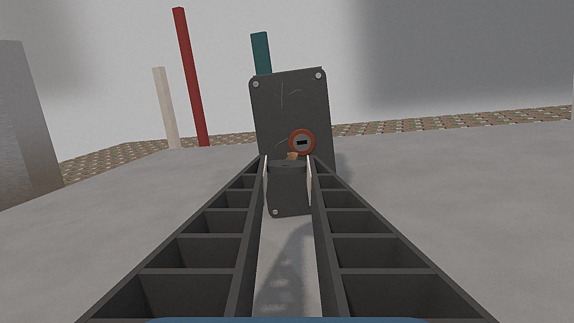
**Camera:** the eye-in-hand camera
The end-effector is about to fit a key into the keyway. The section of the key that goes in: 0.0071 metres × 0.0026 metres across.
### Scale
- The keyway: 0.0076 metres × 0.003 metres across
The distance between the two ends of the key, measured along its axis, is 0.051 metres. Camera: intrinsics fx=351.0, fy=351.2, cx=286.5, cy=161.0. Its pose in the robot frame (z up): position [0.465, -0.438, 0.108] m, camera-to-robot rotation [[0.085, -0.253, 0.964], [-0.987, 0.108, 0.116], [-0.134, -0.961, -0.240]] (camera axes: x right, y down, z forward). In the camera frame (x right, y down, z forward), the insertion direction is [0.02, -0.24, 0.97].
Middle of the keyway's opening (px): (301, 142)
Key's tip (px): (292, 154)
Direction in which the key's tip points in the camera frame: [0.09, -0.19, 0.98]
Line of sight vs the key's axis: 10°
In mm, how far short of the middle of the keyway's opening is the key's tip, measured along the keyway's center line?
Hard to tell when looking along the axis: about 23 to 50 mm. A look from the side would help.
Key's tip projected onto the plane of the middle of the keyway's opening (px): (292, 144)
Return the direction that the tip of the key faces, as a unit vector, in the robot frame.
[1.00, 0.00, -0.07]
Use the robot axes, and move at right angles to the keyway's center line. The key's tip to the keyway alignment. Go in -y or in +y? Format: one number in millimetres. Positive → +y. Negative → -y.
-6.7
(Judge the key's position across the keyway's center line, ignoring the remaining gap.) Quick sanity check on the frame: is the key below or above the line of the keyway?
Below
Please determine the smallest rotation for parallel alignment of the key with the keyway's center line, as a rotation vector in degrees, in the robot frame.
[0, -4, 4]
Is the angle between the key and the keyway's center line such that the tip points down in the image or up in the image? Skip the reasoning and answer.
Down
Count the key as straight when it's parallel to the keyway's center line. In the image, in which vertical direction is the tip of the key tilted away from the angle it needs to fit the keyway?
Down
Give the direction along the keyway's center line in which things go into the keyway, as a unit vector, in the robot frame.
[1.00, 0.07, 0.00]
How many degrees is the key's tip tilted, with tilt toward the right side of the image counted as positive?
4°
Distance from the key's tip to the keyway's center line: 6.7 mm
